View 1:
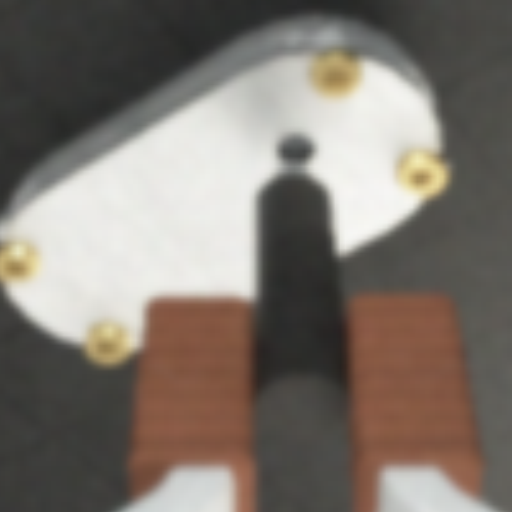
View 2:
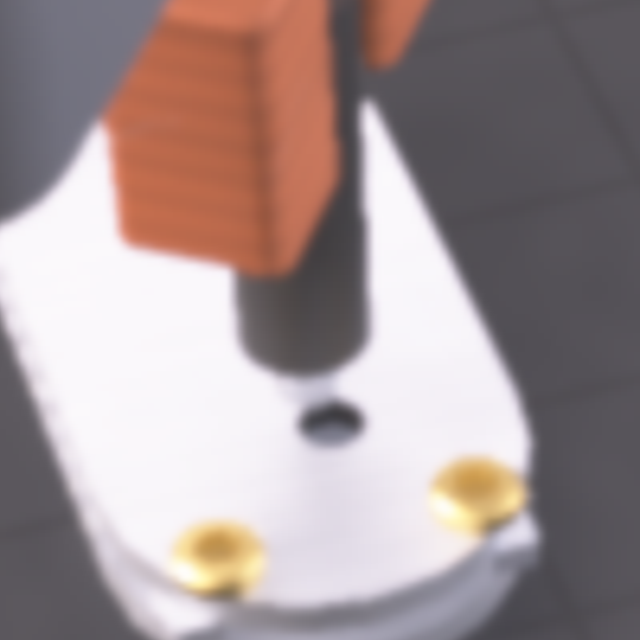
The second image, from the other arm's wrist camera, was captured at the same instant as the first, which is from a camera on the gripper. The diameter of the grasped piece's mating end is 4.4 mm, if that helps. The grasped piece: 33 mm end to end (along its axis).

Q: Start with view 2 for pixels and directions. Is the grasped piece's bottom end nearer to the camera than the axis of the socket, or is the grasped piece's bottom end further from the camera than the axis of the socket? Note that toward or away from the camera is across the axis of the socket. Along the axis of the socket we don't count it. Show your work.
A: View 2: leading end at (307, 384), socket at (331, 422)
View 1: leading end at (291, 175), socket at (296, 150)
Let g be the gap along the axis, d the offset away from view 2's camera, and s the offset to the right in view 2
s ≈ -1.5 mm
In view 2 it looks 2.5 mm out along the axis: 0.71 g + 0.7 d = 2.5
In view 1 it looks -0.6 mm across the axis (right is positive): -0.95 d - 0.31 s = -0.6
Solving: g = 2.4 mm, d = 1.1 mm
=> Further
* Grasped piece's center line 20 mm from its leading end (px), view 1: (297, 304)
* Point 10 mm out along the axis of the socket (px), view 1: (298, 208)
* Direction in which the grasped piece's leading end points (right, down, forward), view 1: [-0.01, -0.56, 0.83]
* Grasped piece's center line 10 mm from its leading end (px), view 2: (300, 269)
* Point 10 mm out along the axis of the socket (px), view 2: (326, 308)
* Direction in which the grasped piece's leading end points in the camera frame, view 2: [0.00, 0.66, 0.75]
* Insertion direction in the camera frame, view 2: [0.00, 0.66, 0.75]
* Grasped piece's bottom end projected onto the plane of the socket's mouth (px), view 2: (308, 412)
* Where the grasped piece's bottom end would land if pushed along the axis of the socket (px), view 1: (291, 162)
